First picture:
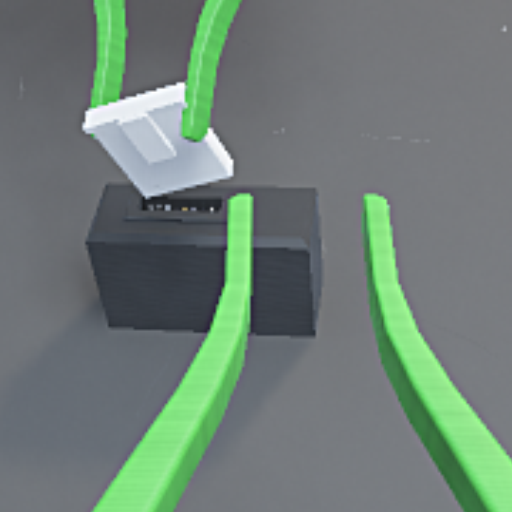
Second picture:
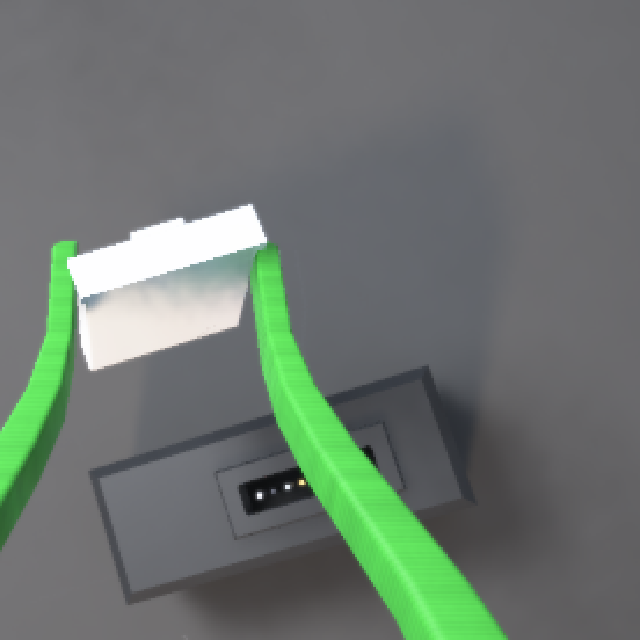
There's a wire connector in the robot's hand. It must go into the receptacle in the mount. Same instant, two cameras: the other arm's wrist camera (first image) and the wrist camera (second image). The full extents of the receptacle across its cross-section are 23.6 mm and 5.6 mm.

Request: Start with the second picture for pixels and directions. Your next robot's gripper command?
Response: Tilt the wire connector's back end 12.6° left and 16.2° down in the image, pivoting on its leading end. Turn it 3.3° clockwise, as seen from its back end. Shift the wire connector 19.1 mm right and 22.3 mm down in the image. Then push it straight in.
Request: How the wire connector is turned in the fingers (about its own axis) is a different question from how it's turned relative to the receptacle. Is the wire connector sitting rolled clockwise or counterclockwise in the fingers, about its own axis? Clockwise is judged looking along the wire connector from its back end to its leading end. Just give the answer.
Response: Counterclockwise
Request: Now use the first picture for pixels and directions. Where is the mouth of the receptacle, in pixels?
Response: (179, 203)
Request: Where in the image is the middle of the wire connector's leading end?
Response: (188, 179)
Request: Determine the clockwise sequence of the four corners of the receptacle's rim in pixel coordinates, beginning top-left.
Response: (141, 196), (223, 198), (220, 211), (136, 209)
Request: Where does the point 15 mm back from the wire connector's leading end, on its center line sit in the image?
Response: (159, 141)
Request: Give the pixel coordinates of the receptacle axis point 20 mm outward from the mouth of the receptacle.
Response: (169, 147)
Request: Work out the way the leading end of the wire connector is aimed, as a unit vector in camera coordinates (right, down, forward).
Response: [0.39, 0.54, 0.74]
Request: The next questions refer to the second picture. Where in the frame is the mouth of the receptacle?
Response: (308, 480)
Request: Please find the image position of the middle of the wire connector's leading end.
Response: (159, 333)
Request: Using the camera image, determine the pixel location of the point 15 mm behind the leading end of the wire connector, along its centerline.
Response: (163, 292)
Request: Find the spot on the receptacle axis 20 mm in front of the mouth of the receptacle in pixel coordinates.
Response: (299, 485)
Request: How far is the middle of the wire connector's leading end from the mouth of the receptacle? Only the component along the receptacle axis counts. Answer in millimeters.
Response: 32.1 mm
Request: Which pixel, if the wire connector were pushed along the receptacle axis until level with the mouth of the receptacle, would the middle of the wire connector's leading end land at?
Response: (195, 350)
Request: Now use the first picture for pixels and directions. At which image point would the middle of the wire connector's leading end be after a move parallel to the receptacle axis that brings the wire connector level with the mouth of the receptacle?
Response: (205, 274)
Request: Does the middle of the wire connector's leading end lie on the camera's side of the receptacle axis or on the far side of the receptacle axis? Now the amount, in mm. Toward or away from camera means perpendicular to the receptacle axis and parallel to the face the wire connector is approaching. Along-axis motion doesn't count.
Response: 29.2 mm to the camera's side
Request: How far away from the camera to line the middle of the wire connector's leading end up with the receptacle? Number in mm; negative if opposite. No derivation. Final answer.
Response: 29.2
